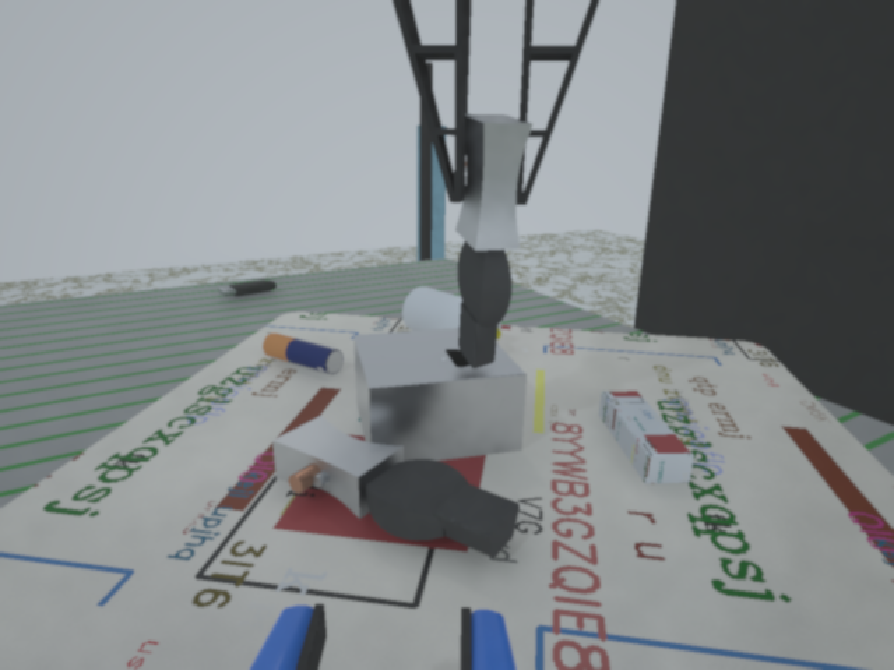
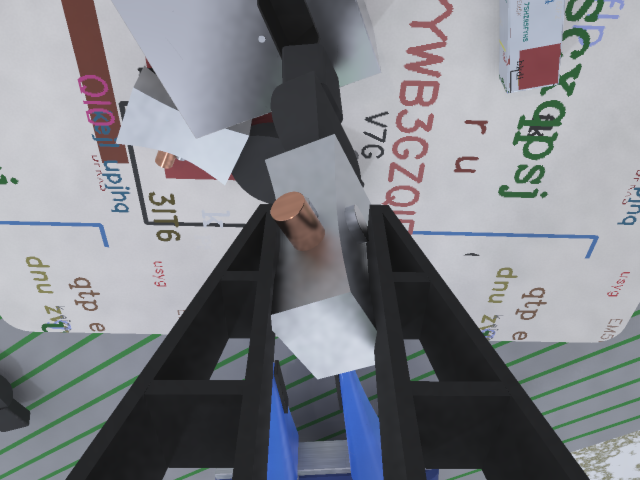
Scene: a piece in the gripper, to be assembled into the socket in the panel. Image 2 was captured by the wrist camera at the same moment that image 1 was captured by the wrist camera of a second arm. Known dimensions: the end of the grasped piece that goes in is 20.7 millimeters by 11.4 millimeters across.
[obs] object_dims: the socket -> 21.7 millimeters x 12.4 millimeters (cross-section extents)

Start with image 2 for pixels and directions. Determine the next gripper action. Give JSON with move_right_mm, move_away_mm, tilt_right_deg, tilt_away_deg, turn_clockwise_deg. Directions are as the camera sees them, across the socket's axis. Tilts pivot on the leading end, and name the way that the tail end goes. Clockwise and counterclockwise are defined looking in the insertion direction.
{"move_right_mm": -6.9, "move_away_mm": -9.9, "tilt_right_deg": -3, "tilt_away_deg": -7, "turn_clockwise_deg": 2}
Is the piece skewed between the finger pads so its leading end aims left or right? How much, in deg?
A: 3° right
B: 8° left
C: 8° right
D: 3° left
D
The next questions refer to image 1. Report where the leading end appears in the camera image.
(477, 356)
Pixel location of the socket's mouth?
(464, 357)
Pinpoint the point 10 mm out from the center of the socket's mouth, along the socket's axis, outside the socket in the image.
(465, 335)
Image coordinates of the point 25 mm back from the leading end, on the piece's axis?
(481, 301)
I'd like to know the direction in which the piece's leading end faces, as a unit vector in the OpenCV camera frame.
[-0.05, 0.89, 0.45]
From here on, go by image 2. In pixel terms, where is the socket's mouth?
(291, 27)
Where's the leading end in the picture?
(313, 68)
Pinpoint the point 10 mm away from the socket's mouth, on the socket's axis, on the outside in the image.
(290, 41)
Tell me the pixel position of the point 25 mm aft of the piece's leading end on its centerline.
(316, 119)
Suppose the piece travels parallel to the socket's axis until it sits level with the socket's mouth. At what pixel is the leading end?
(313, 61)
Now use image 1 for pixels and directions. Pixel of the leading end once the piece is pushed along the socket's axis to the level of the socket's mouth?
(477, 367)
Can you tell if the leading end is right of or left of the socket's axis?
Right
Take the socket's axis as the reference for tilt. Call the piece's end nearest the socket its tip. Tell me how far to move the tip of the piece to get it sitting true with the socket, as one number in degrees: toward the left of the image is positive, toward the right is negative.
-2°
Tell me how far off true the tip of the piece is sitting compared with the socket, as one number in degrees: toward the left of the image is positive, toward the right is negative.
2°
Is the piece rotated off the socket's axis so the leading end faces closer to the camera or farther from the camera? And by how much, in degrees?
7° farther
